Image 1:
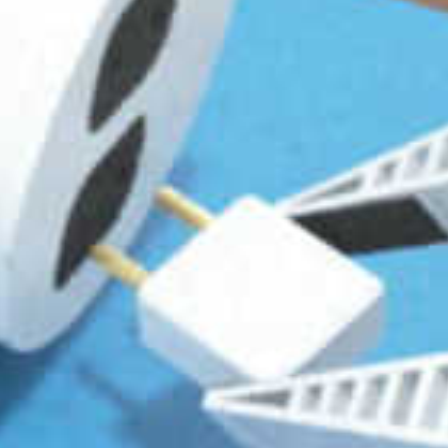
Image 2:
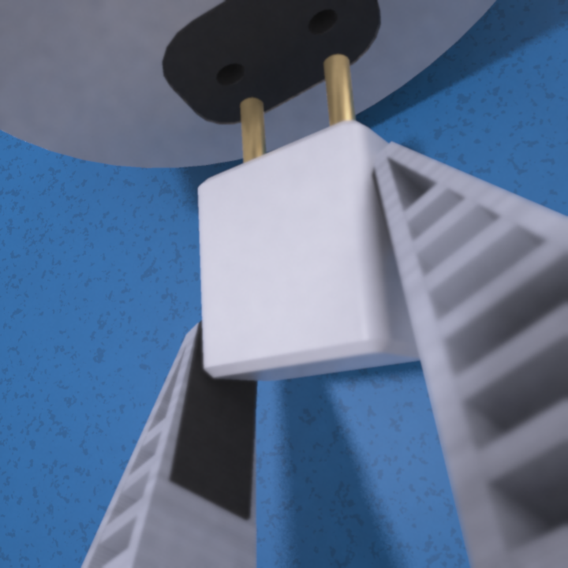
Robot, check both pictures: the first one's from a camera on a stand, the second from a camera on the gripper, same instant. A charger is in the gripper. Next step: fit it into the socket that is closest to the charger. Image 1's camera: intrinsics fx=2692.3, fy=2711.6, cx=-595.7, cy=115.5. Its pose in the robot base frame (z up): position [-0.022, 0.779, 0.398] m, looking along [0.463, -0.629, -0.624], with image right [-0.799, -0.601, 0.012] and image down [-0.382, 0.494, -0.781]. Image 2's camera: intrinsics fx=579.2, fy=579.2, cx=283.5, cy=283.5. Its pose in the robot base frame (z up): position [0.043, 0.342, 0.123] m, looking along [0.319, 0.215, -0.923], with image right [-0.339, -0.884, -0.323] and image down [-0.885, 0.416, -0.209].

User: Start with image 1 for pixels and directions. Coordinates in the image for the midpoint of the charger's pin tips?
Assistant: [128, 221]
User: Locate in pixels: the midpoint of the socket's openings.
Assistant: [101, 202]
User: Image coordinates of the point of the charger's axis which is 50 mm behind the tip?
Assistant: [322, 356]
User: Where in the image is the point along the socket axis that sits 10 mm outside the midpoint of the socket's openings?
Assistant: [145, 221]
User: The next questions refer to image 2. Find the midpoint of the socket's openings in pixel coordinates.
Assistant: [276, 49]
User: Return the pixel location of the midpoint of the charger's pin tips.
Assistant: [291, 82]
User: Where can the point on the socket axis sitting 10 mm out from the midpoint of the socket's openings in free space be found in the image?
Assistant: [295, 92]
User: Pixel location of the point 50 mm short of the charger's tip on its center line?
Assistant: [313, 357]
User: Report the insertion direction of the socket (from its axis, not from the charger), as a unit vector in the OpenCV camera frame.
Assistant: [-0.34, -0.88, 0.32]
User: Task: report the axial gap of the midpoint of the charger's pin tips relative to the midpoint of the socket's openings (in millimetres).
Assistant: 6.5 mm
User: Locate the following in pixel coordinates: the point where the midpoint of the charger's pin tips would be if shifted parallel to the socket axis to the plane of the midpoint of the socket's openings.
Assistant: [279, 55]
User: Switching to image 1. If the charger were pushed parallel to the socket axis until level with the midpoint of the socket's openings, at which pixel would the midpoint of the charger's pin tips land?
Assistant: [99, 209]
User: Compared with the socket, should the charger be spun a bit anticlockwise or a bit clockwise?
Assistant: clockwise
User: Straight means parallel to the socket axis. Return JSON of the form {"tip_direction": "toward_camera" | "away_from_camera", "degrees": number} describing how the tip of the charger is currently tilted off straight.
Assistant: {"tip_direction": "away_from_camera", "degrees": 13}
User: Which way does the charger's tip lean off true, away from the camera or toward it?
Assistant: Away
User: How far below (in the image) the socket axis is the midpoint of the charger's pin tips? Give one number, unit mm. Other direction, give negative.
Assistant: +1.5
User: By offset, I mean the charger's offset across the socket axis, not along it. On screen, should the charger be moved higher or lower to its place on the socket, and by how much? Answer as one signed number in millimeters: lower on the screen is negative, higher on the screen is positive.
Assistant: +1.5 mm
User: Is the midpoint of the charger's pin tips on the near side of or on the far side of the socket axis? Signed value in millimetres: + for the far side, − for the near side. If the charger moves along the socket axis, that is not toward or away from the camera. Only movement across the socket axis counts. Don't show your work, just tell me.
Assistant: +1.3
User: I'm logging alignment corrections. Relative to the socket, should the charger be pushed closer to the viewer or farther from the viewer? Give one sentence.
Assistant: It should be pushed closer to the viewer.
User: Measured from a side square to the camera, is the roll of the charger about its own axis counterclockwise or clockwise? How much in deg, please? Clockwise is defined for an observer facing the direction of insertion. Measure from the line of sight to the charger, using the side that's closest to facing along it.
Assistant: Clockwise, 28 degrees
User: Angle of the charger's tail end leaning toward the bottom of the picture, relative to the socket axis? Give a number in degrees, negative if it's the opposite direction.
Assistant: +10
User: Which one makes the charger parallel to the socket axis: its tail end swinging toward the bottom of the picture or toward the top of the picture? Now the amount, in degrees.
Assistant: Up, 10 degrees
